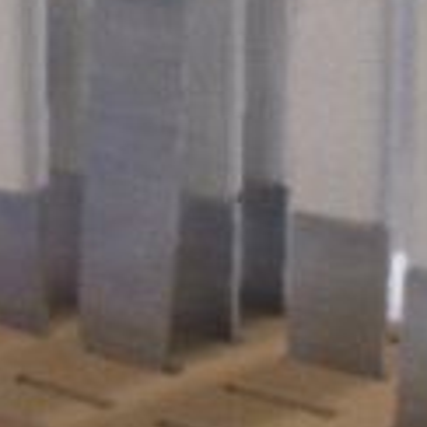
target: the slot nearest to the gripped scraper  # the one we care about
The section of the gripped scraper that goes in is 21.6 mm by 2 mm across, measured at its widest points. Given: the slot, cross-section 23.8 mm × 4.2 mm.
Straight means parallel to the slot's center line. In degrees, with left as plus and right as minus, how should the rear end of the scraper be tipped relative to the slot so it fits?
+3.9°

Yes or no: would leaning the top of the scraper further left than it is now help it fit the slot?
yes

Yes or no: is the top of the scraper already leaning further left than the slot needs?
no

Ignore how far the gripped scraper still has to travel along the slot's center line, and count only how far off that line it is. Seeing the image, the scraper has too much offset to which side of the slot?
The left

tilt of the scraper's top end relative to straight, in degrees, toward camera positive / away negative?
+3.3°

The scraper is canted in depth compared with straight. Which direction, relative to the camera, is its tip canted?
Away from the camera

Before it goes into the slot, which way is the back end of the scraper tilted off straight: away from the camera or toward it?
The back end is tilted 3.3° toward the camera.
